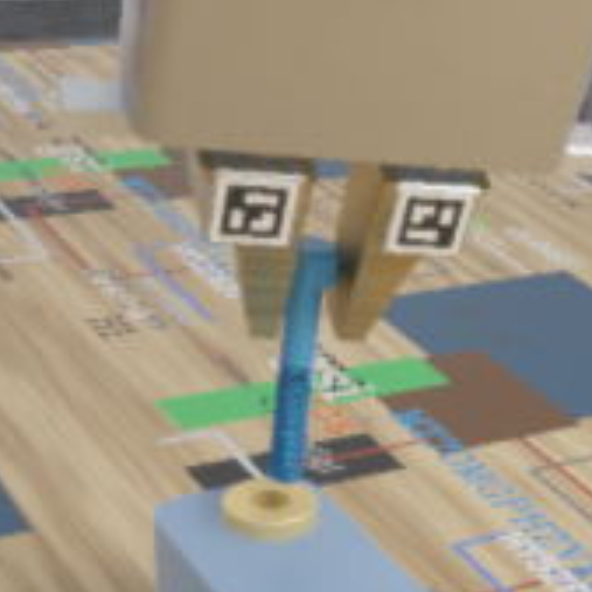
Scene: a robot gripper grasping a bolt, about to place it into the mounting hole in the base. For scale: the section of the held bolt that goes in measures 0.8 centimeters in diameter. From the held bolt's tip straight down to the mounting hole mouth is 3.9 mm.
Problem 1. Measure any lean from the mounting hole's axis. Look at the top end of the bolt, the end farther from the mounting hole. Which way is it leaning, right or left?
Right
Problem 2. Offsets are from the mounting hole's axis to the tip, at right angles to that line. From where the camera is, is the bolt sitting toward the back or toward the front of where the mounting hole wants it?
back
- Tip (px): (284, 477)
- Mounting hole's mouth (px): (270, 499)
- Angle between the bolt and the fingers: 20°
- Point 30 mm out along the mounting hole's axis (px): (269, 377)
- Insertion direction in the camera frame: [-0.08, 0.85, 0.52]
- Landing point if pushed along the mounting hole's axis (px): (284, 492)
